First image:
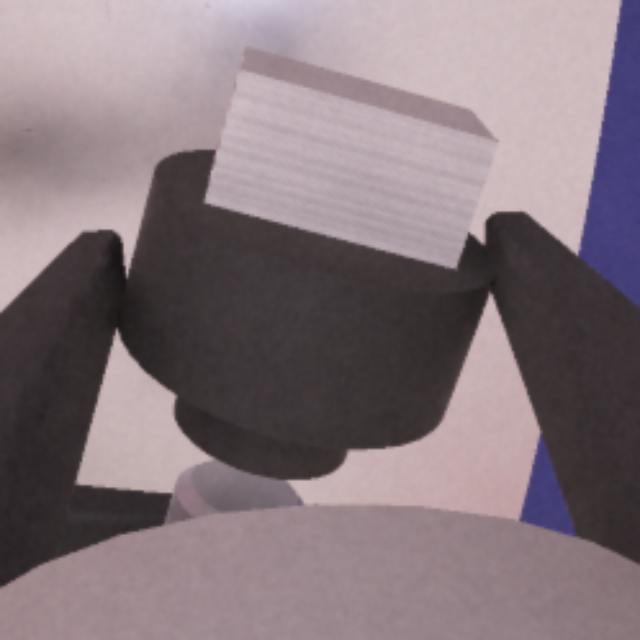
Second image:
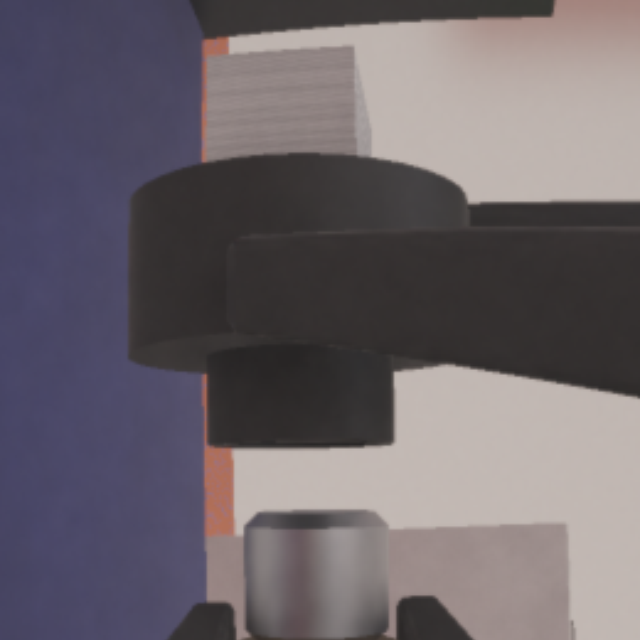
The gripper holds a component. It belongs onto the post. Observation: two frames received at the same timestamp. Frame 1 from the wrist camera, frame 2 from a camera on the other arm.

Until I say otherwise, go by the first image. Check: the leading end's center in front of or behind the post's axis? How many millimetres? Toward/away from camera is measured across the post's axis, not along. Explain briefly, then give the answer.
The first image: leading end at (260, 430), post at (245, 489)
The second image: leading end at (301, 445), post at (315, 511)
Let g be the gap along the axis, d the offset away from the first image's camera, and s the offset to the right in the first image
s ≈ -0.4 mm
In the first image it looks 9.0 mm out along the axis: 0.85 g + 0.52 d = 9.0
In the second image it looks -2.0 mm across the axis (right is positive): -0.97 d + 0.25 s = -2.0
Solving: g = 9.4 mm, d = 2.0 mm
Answer: behind, 2.0 mm
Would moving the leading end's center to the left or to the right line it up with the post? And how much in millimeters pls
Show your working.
Leading end at (260, 430), post at (245, 489)
Gap along the axis ≈ 9.4 mm
Pushed straight on, it lands at (244, 482)
Its miss has a component of 2.8 px to the left
Scale that way ≈ 6.64 px/mm
Offset = 2.8 / 6.64 = 0.4 mm
Answer: right, 0.4 mm
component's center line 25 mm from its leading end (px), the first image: (308, 279)
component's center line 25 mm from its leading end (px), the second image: (299, 272)
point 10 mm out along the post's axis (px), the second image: (315, 440)
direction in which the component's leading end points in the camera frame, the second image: [0.01, 1.00, 0.05]
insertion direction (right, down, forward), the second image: [0.01, 1.00, 0.06]
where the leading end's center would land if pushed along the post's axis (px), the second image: (302, 511)
